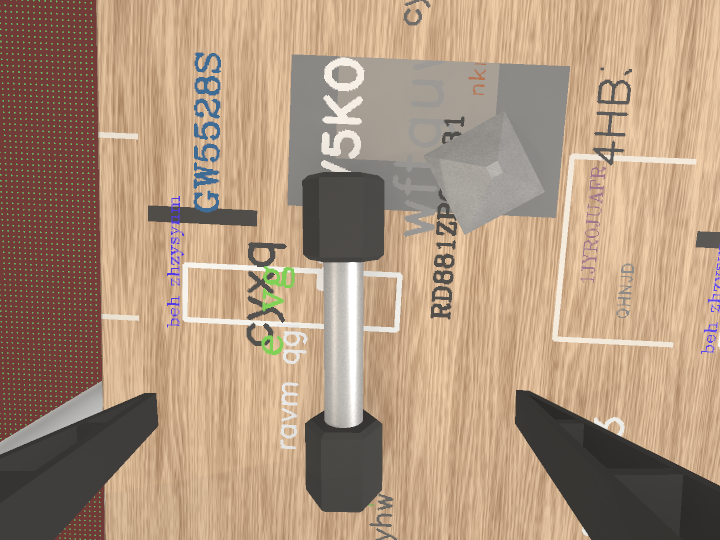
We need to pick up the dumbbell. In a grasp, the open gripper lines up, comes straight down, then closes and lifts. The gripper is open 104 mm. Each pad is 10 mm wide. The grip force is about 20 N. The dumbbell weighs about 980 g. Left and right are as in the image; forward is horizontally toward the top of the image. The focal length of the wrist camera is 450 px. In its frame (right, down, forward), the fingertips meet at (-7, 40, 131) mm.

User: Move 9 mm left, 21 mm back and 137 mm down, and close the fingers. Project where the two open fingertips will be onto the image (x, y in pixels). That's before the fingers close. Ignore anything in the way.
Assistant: (250, 348) and (423, 346)

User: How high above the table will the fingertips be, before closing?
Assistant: 28 mm

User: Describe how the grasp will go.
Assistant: It slips out of the fingers as they lift.
